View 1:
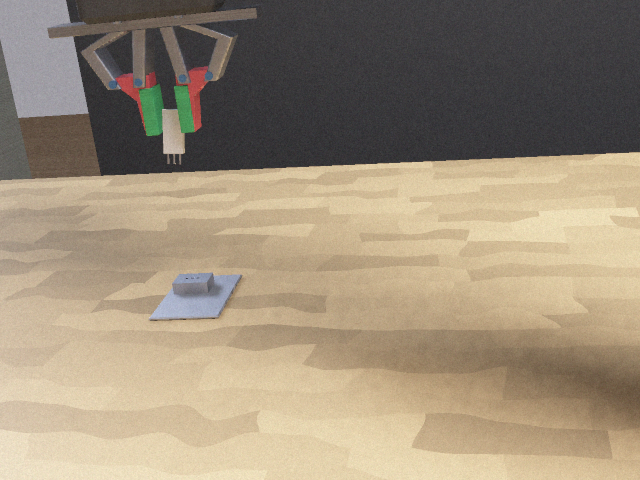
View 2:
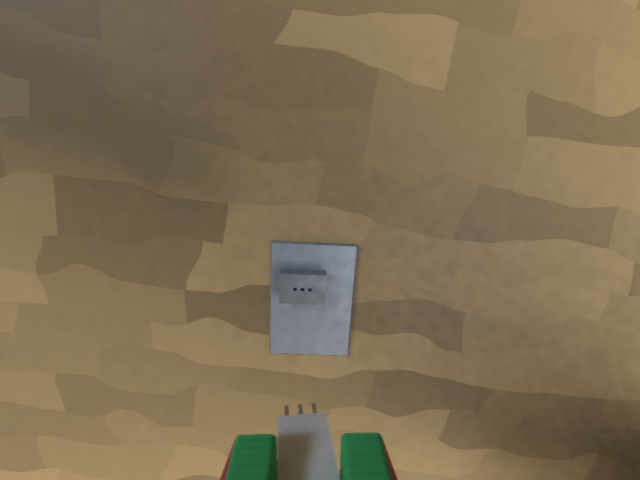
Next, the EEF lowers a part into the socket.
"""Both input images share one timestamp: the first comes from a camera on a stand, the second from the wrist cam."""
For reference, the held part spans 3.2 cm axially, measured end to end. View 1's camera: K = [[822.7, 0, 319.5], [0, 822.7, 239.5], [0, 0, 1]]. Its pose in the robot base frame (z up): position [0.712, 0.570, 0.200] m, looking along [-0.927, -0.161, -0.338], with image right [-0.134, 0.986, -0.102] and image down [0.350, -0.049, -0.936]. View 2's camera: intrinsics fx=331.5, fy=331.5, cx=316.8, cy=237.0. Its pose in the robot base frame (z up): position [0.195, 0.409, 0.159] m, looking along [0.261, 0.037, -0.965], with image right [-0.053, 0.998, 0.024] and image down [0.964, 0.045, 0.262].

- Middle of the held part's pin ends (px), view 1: (174, 164)
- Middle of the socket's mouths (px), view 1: (192, 278)
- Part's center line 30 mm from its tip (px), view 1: (172, 112)
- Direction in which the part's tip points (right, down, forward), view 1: [0.00, 0.98, 0.21]
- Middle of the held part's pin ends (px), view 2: (299, 406)
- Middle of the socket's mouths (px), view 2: (302, 289)
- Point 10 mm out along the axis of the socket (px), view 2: (302, 299)
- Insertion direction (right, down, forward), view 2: [-0.02, -0.26, 0.96]
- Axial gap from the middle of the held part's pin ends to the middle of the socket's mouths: 73 mm
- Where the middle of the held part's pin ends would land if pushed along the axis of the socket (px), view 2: (303, 290)
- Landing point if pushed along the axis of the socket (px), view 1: (193, 278)

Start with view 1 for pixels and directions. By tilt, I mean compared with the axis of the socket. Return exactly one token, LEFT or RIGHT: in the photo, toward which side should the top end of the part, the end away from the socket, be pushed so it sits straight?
LEFT

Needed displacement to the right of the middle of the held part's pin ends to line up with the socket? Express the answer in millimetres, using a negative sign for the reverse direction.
-1

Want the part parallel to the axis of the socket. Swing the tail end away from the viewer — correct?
No

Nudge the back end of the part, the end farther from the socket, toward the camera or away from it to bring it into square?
Toward the camera
